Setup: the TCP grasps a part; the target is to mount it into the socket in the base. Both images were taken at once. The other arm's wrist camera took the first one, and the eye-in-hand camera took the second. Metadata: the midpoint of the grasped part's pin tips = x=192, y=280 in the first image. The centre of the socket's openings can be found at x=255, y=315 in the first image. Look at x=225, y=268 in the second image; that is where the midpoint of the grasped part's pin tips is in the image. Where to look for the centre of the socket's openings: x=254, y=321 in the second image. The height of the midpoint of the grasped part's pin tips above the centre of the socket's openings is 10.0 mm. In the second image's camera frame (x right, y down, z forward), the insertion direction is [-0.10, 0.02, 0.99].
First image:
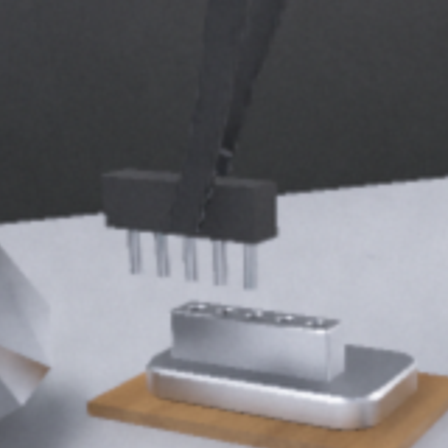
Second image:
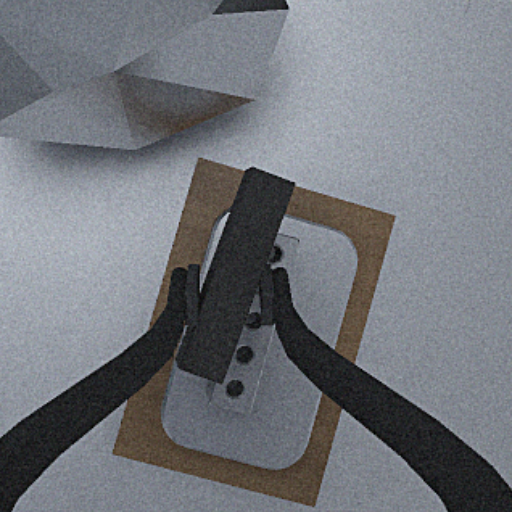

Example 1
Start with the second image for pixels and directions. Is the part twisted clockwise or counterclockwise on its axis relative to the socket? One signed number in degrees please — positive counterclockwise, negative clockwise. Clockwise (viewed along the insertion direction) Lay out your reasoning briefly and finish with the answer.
Across its leading end, its midline runs from x=197, y=344 to x=253, y=193
Matched to the socket, that would run from x=203, y=346 to x=247, y=191
So it's rolled about 4° clockwise
Final answer: -4
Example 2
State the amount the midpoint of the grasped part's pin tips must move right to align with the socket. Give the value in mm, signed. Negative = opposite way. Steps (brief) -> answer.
Leading end at x=225, y=268, socket at x=254, y=321
Gap along the axis ≈ 10.0 mm
Pushed straight in, it lands at x=221, y=265
Its miss has a component of 33.3 px left
Scale that way ≈ 4.34 px/mm
Offset = 33.3 / 4.34 = 7.7 mm
Final answer: 7.7
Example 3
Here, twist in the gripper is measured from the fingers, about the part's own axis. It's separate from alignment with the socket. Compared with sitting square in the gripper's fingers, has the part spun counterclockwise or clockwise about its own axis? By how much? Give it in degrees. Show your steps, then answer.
Across its leading end, its midline runs from x=197, y=344 to x=253, y=193
Square in the fingers, that would run from x=225, y=349 to x=225, y=188
So it's rolled about 20° clockwise
Final answer: 20° clockwise
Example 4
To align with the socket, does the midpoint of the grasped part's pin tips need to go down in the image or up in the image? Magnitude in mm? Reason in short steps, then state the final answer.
Leading end at x=225, y=268, socket at x=254, y=321
Gap along the axis ≈ 10.0 mm
Pushed straight in, it lands at x=221, y=265
Its miss has a component of 55.6 px up in the image
Scale that way ≈ 4.37 px/mm
Offset = 55.6 / 4.37 = 12.7 mm
Final answer: 12.7 mm down
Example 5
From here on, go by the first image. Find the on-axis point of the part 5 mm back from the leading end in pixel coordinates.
x=191, y=258
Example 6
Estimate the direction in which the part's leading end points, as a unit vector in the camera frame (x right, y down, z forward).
[0.01, 0.94, 0.34]
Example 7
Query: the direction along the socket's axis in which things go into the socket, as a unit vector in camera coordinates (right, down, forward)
[0.00, 0.94, 0.35]
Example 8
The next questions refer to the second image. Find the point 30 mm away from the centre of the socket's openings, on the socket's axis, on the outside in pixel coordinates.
x=274, y=339
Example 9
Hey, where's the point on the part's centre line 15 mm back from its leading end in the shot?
x=233, y=272
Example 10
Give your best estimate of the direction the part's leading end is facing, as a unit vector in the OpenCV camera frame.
[-0.11, 0.03, 0.99]
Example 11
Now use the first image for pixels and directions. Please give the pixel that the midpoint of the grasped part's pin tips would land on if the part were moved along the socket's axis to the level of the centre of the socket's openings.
x=194, y=322
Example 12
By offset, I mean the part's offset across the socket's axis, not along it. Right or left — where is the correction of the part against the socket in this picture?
Right
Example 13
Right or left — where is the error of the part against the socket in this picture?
Left
